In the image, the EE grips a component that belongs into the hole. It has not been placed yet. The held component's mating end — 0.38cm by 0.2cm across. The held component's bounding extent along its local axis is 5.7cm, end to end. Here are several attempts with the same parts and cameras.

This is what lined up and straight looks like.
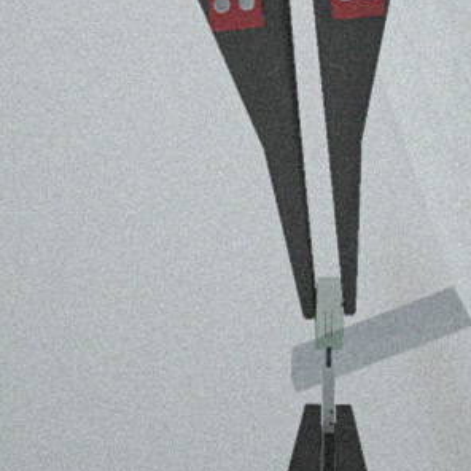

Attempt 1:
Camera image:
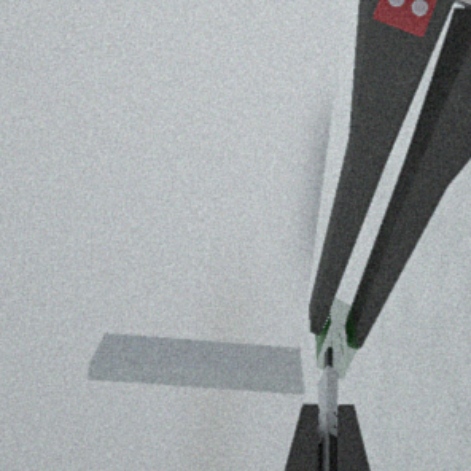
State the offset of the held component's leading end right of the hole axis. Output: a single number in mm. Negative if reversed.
-2.8
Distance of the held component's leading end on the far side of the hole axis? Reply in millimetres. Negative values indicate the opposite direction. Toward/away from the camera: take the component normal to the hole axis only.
-2.3
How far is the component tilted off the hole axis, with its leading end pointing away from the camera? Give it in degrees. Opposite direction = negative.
-2.3
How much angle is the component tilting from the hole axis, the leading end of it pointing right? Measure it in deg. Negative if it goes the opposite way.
3.4
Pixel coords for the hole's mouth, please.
[337, 357]

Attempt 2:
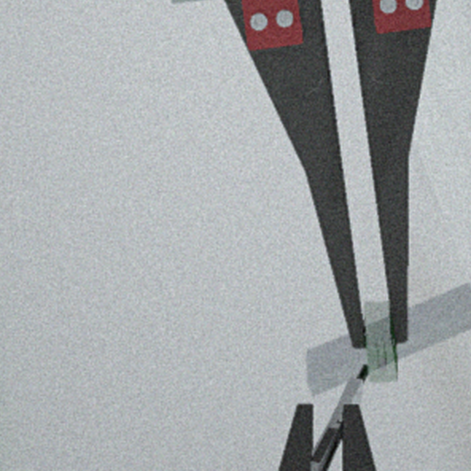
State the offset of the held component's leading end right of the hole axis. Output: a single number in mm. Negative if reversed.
-5.7
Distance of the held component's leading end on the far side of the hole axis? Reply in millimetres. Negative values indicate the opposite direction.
0.2
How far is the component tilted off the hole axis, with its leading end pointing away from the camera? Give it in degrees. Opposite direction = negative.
10.5
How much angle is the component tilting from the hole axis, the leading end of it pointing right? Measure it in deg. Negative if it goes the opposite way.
15.6
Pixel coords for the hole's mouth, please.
[382, 364]

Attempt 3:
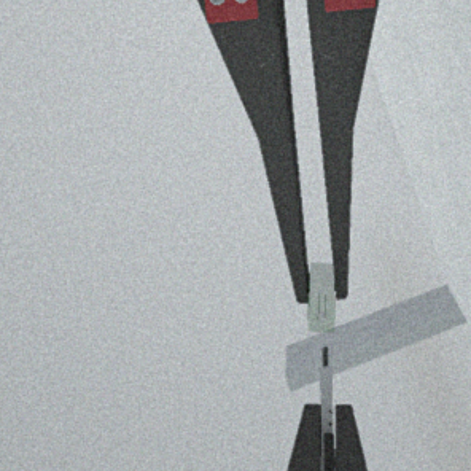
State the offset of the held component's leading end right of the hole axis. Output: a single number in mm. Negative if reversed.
1.4
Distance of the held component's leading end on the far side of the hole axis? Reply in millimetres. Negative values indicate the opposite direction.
2.2
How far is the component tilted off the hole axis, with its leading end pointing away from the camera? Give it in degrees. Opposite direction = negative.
-0.1
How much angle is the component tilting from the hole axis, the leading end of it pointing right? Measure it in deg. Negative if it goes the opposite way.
-1.0
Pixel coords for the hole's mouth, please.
[321, 315]

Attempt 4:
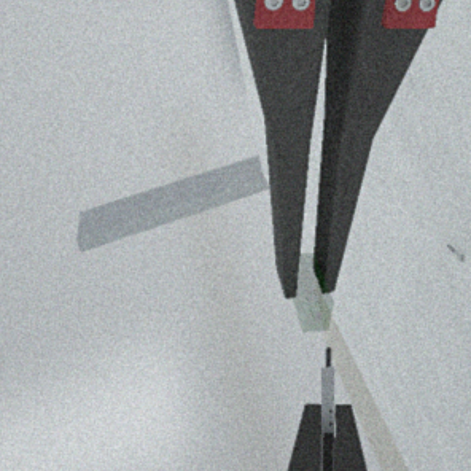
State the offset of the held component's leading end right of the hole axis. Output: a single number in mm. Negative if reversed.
-0.7
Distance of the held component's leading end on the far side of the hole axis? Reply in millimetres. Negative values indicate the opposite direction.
-1.6
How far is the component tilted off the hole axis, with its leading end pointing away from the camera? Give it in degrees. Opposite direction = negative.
17.3
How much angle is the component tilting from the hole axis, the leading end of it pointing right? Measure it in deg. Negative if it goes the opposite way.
12.1
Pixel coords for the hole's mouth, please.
[318, 317]

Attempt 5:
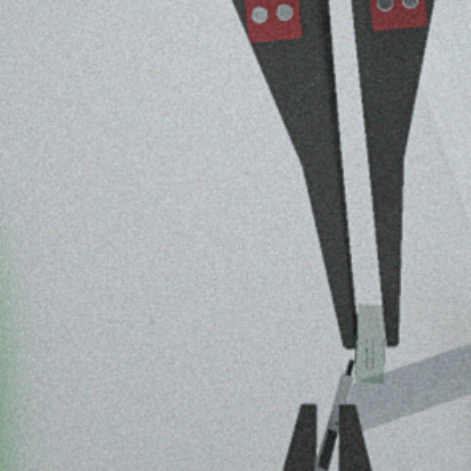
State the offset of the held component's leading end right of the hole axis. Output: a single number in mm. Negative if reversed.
-5.9
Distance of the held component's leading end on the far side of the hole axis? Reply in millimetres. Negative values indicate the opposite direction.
0.5
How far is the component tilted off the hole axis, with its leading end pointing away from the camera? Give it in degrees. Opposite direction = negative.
3.2
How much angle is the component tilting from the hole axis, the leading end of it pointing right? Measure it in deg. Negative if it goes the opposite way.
5.7
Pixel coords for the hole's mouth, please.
[369, 364]

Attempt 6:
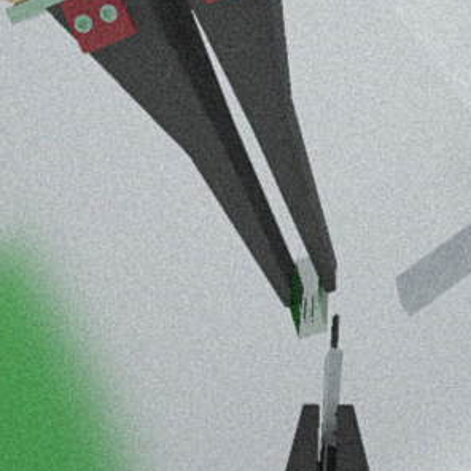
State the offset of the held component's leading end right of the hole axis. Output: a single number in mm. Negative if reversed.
8.7
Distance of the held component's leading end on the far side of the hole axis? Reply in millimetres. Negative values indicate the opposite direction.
-2.7
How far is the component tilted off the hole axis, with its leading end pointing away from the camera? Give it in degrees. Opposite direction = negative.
-18.6
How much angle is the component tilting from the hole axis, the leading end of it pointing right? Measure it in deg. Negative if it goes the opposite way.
1.5
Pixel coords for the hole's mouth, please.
[307, 319]
